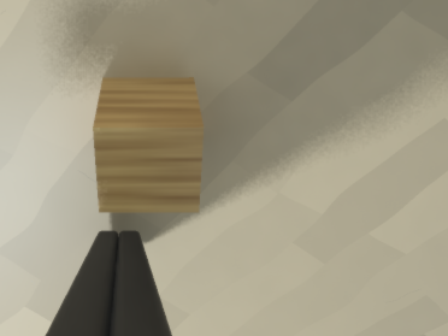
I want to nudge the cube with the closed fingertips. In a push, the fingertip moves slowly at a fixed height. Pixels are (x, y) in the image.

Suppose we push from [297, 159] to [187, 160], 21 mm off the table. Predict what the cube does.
It slides along with almost no turn.
